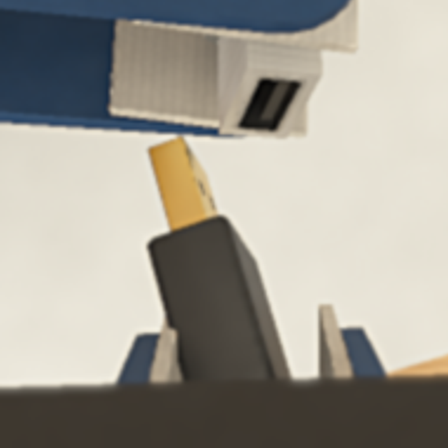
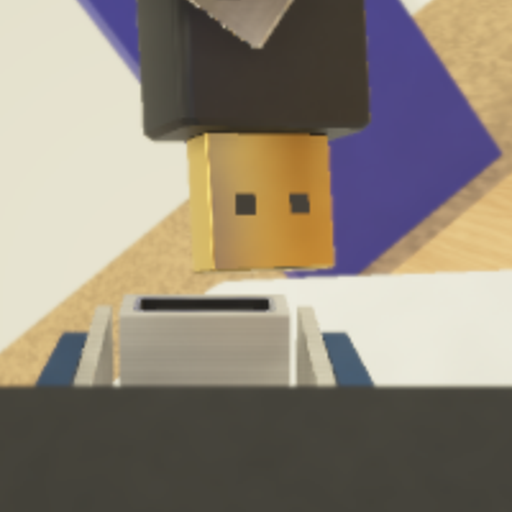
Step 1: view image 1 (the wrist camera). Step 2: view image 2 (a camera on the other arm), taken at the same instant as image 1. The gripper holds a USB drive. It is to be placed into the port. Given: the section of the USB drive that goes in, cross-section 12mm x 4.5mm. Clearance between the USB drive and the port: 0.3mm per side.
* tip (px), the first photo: (177, 160)
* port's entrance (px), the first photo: (268, 105)
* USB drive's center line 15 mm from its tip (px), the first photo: (209, 272)
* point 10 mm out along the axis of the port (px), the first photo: (270, 181)
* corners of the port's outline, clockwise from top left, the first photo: (259, 76), (303, 80), (276, 131), (236, 128)
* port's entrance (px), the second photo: (204, 304)
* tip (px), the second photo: (264, 270)
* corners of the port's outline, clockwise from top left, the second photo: (141, 298), (268, 298), (270, 311), (138, 311)
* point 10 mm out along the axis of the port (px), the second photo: (204, 203)
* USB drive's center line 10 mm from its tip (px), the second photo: (258, 158)
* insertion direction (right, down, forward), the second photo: [0.00, 0.97, 0.24]
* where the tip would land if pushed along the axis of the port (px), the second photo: (263, 332)
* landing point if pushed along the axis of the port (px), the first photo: (177, 119)

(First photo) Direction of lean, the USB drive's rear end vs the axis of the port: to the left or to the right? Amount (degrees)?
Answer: 14° right

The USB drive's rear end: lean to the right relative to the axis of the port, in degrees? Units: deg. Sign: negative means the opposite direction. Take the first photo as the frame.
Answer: 14

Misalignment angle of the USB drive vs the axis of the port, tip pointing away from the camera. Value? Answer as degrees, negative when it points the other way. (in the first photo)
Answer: 0

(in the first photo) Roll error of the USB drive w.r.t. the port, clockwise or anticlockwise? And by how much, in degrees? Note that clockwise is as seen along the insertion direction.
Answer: 25° anticlockwise

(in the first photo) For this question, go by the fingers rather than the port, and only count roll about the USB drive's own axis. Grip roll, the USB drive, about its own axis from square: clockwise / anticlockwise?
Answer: anticlockwise

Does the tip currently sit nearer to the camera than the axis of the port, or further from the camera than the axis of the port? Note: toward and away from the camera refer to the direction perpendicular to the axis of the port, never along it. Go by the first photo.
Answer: further

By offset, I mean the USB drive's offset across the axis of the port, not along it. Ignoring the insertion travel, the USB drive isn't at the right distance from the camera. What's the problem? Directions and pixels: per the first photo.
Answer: It's too far from the camera.

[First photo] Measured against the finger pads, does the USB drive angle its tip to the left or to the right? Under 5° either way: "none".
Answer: left

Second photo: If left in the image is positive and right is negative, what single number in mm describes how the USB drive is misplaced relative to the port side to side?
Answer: -5.5 mm

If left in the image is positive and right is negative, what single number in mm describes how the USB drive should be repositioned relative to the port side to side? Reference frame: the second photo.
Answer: +5.5 mm

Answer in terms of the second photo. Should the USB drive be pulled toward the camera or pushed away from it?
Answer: pushed

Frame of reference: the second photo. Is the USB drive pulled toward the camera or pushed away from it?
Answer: pulled
